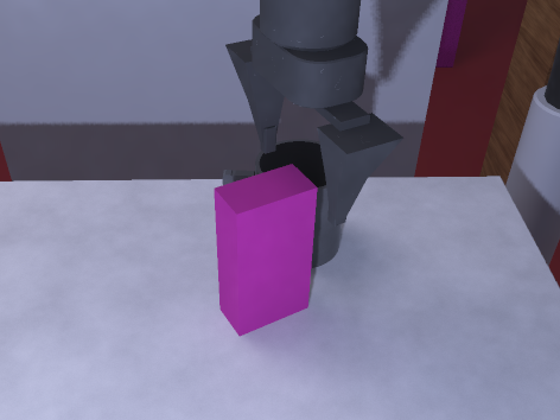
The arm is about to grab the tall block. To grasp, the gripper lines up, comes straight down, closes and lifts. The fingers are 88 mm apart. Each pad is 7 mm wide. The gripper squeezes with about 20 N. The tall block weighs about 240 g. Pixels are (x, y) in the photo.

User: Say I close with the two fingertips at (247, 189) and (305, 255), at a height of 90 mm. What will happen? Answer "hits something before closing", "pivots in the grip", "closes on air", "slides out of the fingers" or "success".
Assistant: success
